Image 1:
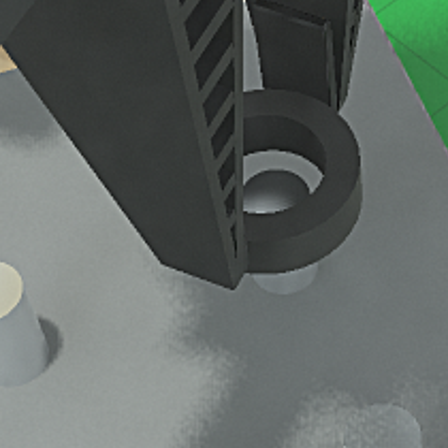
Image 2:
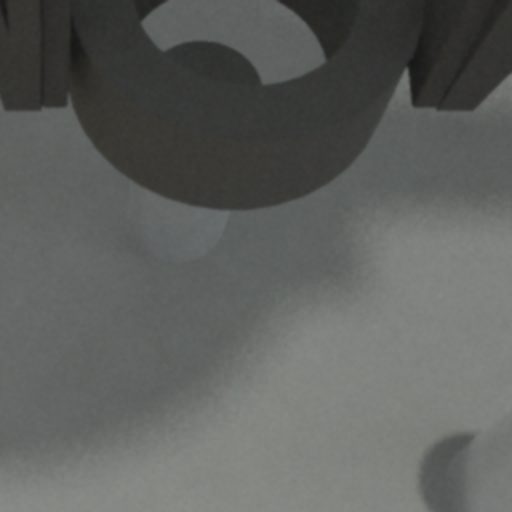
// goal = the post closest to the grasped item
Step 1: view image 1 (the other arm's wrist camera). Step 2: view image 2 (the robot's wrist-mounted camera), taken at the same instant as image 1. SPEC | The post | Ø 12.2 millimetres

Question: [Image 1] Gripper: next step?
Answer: It's lined up and straight, so guide it straight on.
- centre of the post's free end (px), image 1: [274, 197]
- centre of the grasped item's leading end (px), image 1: [269, 197]
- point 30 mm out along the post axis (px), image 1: [258, 82]
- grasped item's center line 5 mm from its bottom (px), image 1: [266, 180]
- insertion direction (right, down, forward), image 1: [-0.02, 0.54, 0.84]
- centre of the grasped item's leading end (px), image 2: [225, 72]
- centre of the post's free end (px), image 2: [202, 90]
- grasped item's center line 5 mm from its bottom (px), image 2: [235, 31]
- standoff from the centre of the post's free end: 2.3 mm
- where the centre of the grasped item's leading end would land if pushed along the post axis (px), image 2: [221, 89]
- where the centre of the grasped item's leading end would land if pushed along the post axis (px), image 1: [270, 206]
